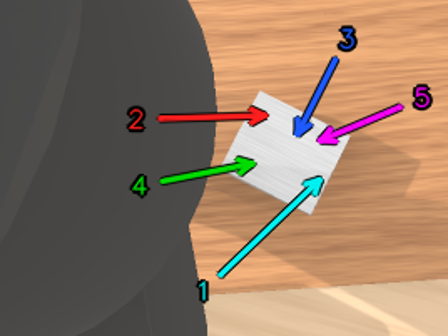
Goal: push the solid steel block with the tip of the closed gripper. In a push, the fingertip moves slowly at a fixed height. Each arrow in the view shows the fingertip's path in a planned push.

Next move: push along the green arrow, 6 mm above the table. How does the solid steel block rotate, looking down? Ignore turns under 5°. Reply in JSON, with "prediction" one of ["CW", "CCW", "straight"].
{"prediction": "straight"}

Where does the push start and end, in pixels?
From [162, 181] to [252, 163]
